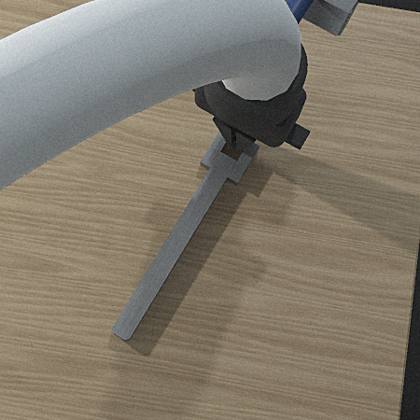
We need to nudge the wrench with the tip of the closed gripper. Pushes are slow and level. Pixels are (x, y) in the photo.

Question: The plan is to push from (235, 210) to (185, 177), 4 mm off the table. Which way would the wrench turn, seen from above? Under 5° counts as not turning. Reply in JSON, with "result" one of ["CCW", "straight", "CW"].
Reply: {"result": "CCW"}
